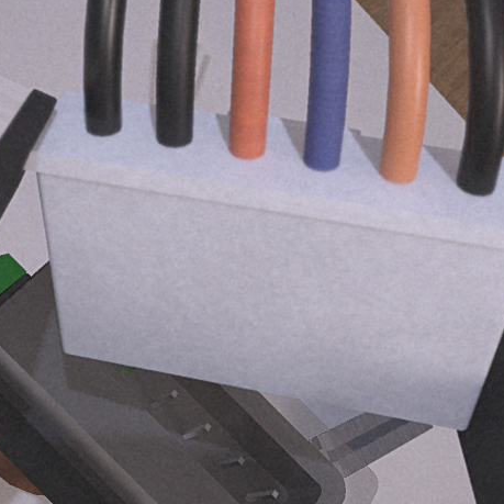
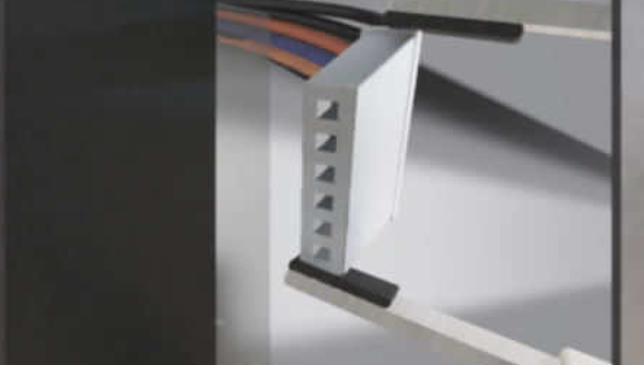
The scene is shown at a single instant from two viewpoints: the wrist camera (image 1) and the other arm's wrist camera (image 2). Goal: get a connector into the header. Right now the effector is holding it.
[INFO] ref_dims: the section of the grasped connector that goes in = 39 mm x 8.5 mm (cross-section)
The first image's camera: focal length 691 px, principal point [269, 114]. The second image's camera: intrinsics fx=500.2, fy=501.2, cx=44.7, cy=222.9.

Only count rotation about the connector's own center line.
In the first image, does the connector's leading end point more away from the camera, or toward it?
Away
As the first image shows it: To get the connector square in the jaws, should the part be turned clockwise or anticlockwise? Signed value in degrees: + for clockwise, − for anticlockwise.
-8
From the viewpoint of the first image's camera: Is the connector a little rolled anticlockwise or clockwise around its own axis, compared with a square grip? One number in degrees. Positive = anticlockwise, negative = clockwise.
-8
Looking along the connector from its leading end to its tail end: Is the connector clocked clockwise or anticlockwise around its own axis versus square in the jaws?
Anticlockwise
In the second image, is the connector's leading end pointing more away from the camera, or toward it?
Toward
